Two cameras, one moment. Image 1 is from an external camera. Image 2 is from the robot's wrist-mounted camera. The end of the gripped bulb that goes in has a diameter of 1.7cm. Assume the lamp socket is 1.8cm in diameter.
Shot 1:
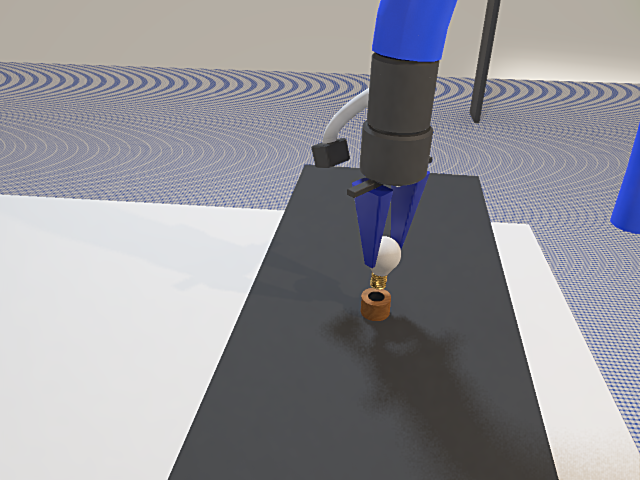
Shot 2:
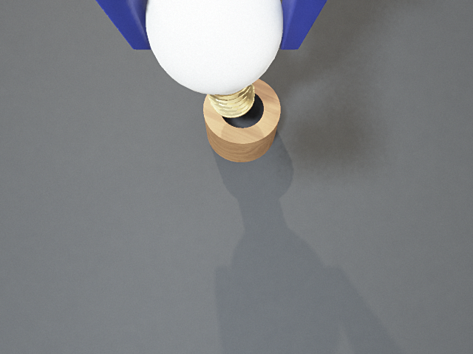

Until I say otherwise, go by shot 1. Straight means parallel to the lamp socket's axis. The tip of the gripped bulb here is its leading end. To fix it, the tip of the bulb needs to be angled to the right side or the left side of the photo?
It needs to be angled to the right side.
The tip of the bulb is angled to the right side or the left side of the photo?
It is angled to the left side.
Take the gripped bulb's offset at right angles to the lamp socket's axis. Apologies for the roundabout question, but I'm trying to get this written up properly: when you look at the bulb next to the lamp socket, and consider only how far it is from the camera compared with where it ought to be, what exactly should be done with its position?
Move it closer to the camera
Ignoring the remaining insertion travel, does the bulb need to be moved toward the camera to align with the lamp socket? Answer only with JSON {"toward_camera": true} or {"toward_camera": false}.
{"toward_camera": true}
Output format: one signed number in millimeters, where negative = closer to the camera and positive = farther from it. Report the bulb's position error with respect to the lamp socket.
4
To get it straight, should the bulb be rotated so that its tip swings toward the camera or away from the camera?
Away from the camera
